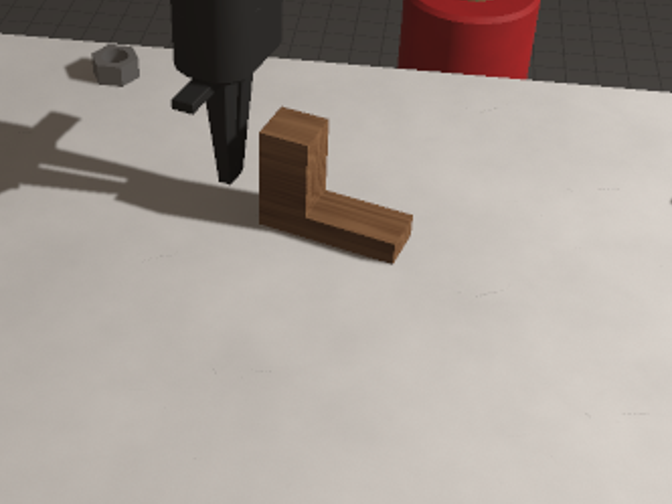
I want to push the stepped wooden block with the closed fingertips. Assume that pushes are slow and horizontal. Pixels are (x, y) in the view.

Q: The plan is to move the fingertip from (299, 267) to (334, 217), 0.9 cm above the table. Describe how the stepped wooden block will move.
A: It slides, and turns counterclockwise by about 30° (seen from above).
